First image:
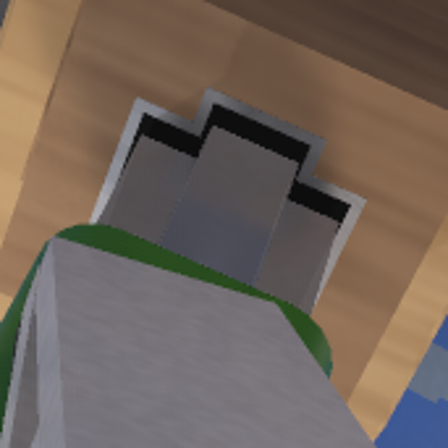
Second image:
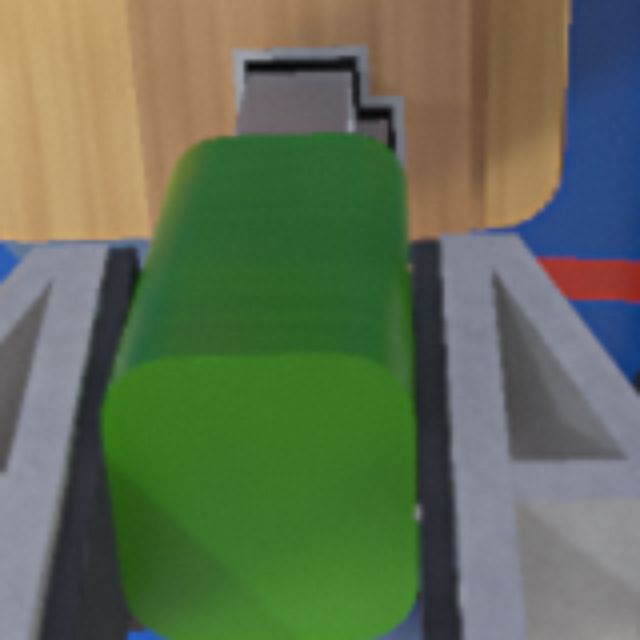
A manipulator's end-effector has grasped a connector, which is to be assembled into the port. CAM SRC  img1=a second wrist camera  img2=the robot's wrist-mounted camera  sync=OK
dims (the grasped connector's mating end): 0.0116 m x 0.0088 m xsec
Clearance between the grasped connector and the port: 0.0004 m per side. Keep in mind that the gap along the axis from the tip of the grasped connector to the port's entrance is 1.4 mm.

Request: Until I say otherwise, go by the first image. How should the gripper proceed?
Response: It's lined up and straight, so guide it straight in.
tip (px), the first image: x=220, y=226
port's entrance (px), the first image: x=224, y=213
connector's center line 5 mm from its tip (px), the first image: x=202, y=270
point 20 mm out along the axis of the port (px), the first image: x=145, y=406
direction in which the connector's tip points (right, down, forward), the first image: [0.21, -0.62, 0.75]
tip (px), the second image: x=304, y=158
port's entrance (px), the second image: x=305, y=149
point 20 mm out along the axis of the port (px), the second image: x=292, y=282
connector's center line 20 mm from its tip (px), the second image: x=288, y=295
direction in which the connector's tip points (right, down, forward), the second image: [0.01, -0.52, 0.86]
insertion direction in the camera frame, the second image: [0.01, -0.52, 0.86]
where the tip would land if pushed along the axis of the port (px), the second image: x=304, y=150
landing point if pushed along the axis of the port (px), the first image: x=225, y=214
